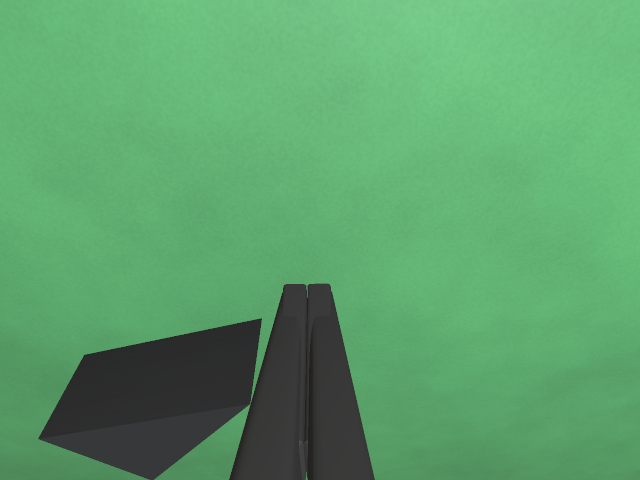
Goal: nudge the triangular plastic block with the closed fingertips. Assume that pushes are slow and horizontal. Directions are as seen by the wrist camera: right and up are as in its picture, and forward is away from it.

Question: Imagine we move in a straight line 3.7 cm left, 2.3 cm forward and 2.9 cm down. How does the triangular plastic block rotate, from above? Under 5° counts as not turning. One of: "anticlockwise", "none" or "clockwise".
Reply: clockwise

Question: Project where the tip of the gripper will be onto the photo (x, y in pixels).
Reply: (190, 387)

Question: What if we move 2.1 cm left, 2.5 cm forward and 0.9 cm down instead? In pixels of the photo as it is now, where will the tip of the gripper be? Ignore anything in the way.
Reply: (242, 321)

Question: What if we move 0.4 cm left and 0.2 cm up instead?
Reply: (291, 297)
